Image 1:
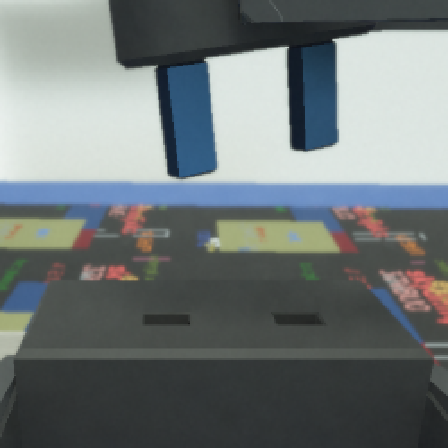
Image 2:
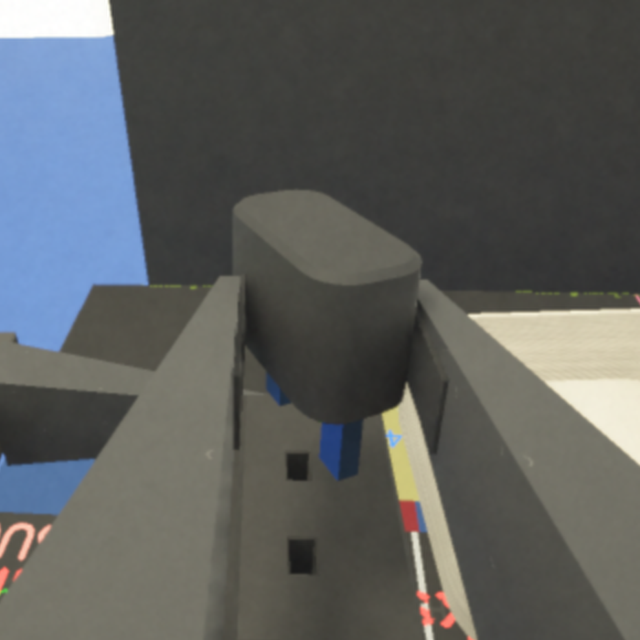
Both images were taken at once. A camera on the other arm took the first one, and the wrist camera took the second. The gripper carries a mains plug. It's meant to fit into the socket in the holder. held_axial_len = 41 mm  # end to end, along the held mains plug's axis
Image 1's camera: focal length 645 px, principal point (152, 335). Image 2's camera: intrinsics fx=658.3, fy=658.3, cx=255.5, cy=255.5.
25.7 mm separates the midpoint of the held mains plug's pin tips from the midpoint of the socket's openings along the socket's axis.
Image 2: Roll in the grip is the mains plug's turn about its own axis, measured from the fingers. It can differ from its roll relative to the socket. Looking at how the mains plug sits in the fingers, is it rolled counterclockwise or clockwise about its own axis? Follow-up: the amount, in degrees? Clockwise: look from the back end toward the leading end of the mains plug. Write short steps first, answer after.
Across its leading end, its midline runs from (298, 432) to (316, 427)
Square in the fingers, that would run from (296, 429) to (318, 430)
So it's rolled about 25° counterclockwise
Answer: counterclockwise, 25°
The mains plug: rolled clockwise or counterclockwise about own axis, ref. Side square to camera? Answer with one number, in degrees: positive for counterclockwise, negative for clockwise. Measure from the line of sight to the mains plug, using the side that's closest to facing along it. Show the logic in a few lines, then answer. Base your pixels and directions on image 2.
Across its leading end, its midline runs from (298, 432) to (316, 427)
Square to the camera, that would run from (296, 429) to (318, 430)
So it's rolled about 31° counterclockwise
Answer: 31
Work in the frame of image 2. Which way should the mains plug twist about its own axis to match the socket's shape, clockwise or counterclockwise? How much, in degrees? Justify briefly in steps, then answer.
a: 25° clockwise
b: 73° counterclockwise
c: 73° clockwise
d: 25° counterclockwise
Across its leading end, its midline runs from (298, 432) to (316, 427)
Matched to the socket, that would run from (296, 429) to (318, 430)
So it's rolled about 25° counterclockwise
Answer: a
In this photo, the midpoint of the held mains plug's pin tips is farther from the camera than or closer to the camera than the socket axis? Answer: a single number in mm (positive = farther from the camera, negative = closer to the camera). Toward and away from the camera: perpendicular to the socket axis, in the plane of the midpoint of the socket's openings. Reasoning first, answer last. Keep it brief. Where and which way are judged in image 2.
Image 2: leading end at (307, 430), socket at (300, 507)
Image 1: leading end at (255, 161), socket at (232, 318)
Let g be the gap along the axis, d the offset away from image 2's camera, and s the offset to the right in image 2
s ≈ 0.4 mm
In image 2 it looks 13.6 mm out along the axis: 0.6 g + 0.8 d = 13.6
In image 1 it looks 24.0 mm out along the axis: 0.93 g - 0.01 d + 0.37 s = 24.0
Solving: g = 25.6 mm, d = -2.2 mm
Answer: -2.2
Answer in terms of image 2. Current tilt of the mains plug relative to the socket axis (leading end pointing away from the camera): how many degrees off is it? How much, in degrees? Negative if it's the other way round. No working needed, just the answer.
-8
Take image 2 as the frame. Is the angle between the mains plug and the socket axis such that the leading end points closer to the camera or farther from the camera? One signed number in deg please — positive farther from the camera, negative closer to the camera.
-8
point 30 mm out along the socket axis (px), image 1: (242, 132)
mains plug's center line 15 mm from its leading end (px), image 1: (248, 55)
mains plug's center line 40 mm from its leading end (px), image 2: (319, 232)
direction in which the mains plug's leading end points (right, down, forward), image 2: [-0.01, 0.91, 0.42]
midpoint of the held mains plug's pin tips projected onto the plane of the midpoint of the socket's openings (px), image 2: (301, 516)
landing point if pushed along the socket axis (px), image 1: (246, 317)
